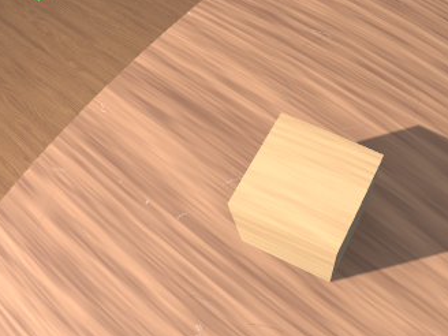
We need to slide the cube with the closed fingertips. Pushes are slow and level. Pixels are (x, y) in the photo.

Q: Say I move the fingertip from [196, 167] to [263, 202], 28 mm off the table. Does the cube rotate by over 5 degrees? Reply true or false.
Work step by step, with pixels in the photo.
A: In the photo, it goes mostly right.
The center of mass is at [307, 201]. Projected to the push's height, it's at [307, 196].
The push's line passes below the center of mass.
Pushing right, below the center of mass, turns it counterclockwise.
Answer: true
